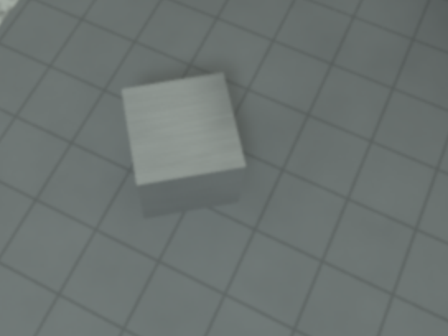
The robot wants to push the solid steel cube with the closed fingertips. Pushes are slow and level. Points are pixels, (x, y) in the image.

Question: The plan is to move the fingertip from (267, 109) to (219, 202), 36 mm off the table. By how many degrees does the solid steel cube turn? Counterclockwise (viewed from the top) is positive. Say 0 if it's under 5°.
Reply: -27
